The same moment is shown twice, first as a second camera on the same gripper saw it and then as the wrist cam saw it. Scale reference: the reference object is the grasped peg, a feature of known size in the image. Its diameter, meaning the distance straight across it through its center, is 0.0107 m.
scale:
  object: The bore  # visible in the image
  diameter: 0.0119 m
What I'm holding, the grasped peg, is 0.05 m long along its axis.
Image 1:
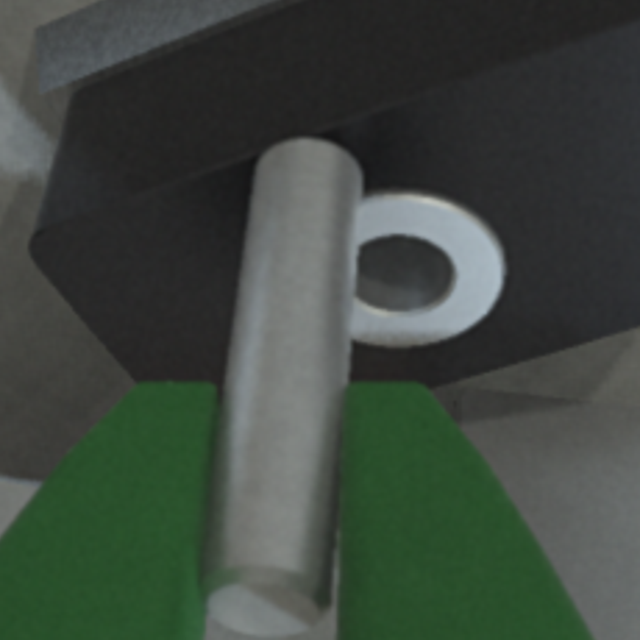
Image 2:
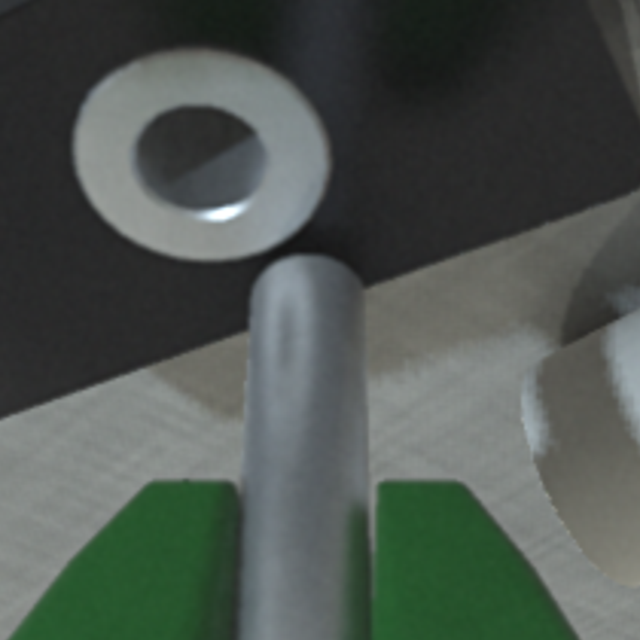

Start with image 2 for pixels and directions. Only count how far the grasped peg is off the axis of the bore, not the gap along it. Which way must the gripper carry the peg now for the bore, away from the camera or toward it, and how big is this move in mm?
Toward the camera, 13.6 mm.
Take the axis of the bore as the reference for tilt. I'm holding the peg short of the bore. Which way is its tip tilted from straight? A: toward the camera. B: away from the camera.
B
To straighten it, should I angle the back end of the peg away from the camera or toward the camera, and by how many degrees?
Away from the camera, 3 degrees
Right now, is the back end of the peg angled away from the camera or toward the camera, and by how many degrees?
Toward the camera, 3 degrees
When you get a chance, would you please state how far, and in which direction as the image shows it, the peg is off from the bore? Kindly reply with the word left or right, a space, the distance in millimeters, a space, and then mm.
right 11.3 mm
